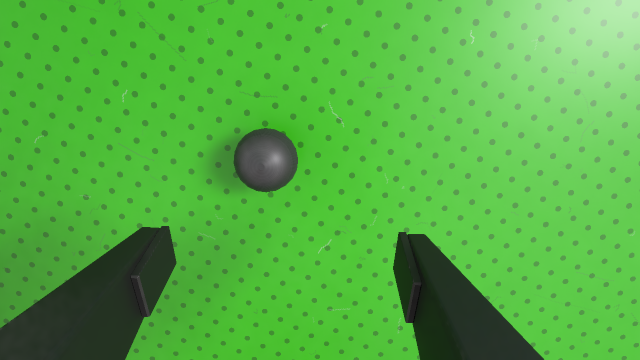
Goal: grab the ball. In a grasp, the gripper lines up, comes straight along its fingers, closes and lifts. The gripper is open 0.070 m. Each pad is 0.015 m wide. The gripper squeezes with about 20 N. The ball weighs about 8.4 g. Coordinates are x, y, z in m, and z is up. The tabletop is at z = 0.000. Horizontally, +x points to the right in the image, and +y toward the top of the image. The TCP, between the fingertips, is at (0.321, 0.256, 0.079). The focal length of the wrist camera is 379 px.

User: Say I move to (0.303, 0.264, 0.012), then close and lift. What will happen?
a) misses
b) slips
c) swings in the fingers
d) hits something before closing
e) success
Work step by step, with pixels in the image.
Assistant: Open fingertips: (188, 172) and (333, 176)
Their height above the table: 0.012 m
Way in: clear.
The fingers overlap it by 0.016 m from their tips.
Width at the pads: 0.029 m
Once gripped, the pads press on it about 10° from head-on.
Weight: about 8.4 g
Center of mass: (266, 160)
The pads can hold that.
Answer: e

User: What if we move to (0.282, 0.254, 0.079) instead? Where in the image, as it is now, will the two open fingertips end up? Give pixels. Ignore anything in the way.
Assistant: (51, 252) and (272, 257)

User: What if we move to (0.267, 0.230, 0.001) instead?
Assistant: (133, 229) and (264, 233)

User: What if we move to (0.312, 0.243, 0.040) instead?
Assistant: (191, 237) and (357, 241)
